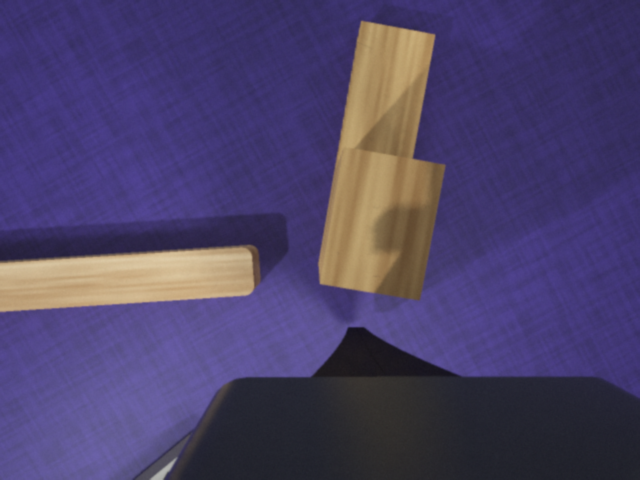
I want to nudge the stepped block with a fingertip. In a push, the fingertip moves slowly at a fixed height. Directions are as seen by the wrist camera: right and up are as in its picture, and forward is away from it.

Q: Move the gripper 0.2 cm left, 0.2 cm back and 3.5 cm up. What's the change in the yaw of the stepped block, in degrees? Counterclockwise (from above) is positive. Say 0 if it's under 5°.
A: 0
